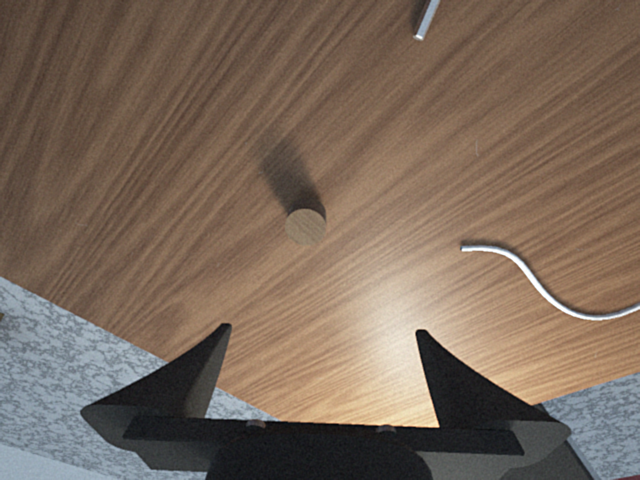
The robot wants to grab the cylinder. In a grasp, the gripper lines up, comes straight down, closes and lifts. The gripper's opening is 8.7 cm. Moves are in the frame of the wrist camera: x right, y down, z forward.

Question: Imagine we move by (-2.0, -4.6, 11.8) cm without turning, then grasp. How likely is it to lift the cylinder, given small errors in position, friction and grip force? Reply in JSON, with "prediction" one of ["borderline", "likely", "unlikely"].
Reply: {"prediction": "borderline"}
